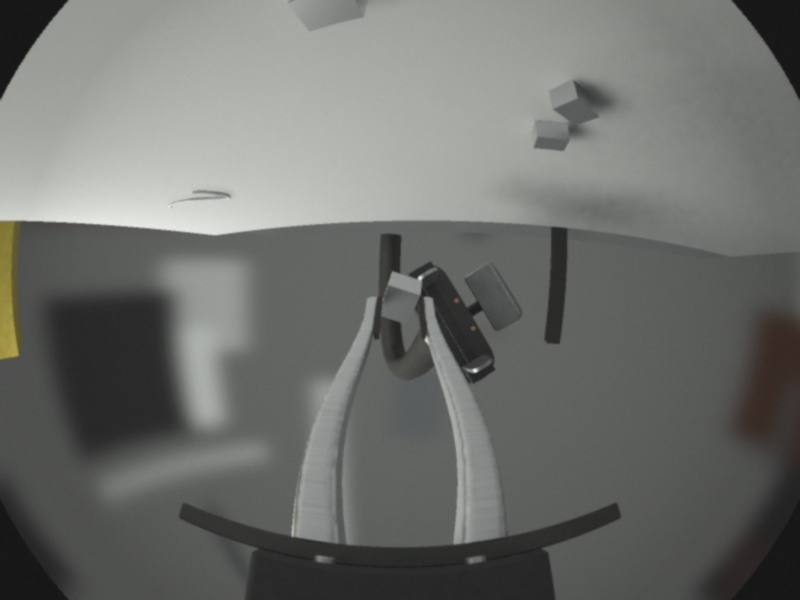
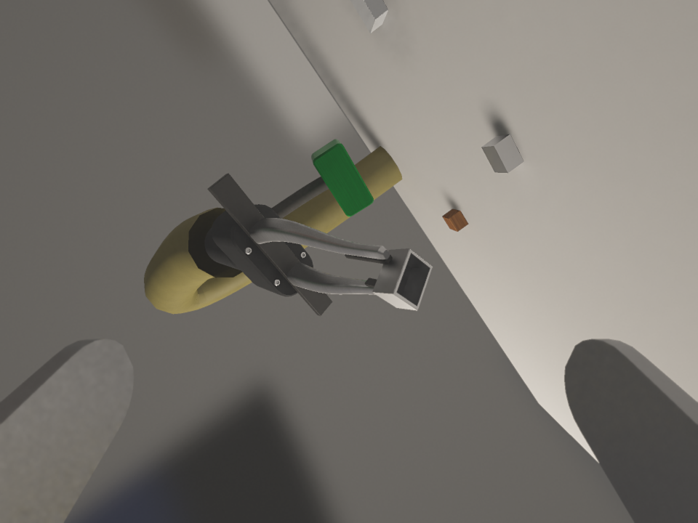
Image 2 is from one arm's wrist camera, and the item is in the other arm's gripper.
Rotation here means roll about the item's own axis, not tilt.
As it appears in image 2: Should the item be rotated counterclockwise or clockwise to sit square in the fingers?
Clockwise

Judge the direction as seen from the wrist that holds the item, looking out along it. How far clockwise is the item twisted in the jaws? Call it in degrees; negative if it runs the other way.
17

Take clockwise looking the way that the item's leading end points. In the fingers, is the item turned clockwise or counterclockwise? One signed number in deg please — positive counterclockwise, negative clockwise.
-17

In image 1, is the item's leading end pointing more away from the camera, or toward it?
Away
